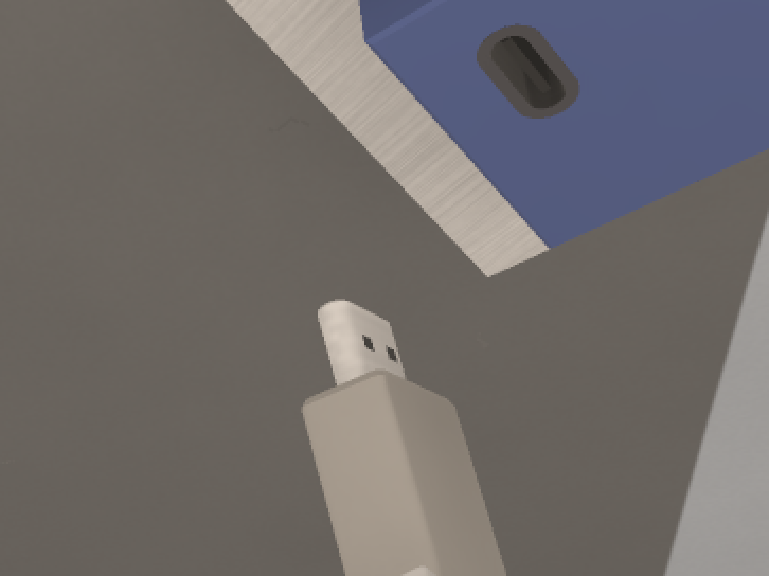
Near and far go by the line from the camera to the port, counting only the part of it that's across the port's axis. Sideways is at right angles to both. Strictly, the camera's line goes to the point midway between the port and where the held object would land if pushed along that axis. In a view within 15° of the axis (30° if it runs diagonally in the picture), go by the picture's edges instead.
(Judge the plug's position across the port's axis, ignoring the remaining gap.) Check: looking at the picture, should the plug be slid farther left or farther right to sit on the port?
Farther right

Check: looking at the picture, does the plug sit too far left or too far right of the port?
Too far left

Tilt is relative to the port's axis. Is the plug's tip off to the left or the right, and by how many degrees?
The left, 7°

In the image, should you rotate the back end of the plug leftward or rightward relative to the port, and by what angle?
Leftward, 7°

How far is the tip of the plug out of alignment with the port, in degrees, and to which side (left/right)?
7 degrees, left

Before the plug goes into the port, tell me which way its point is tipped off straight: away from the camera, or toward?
Toward
